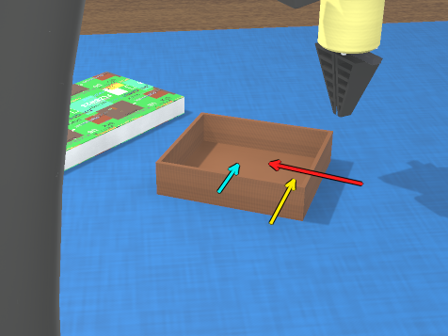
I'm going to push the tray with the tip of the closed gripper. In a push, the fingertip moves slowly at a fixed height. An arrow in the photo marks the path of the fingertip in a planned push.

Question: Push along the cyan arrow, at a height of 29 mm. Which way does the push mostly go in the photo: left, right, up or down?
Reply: up

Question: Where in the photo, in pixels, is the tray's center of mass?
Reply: (247, 167)

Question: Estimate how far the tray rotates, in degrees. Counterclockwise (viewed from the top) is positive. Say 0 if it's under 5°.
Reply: 0
